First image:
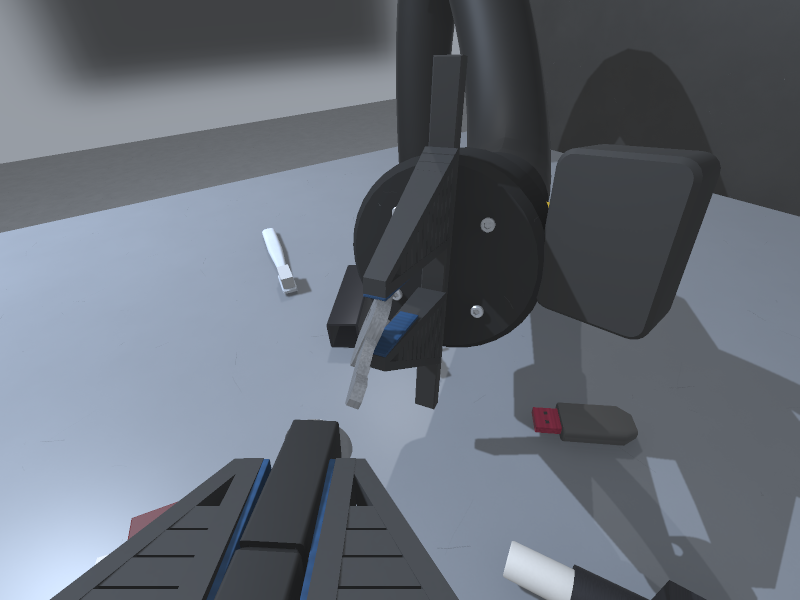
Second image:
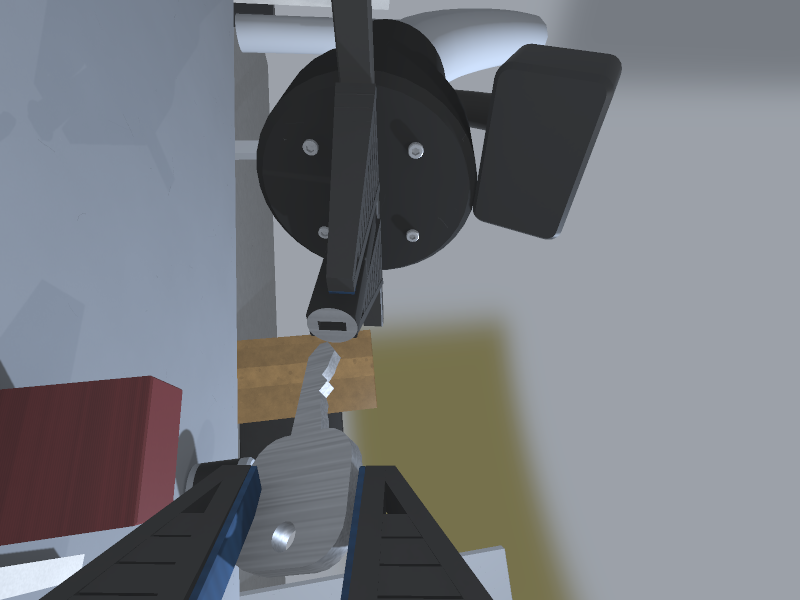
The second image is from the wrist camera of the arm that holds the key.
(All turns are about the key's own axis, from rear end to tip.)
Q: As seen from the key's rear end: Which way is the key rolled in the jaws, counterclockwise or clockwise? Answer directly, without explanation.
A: counterclockwise
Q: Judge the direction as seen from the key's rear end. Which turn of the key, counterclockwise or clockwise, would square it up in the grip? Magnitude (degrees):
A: clockwise, 21.9°
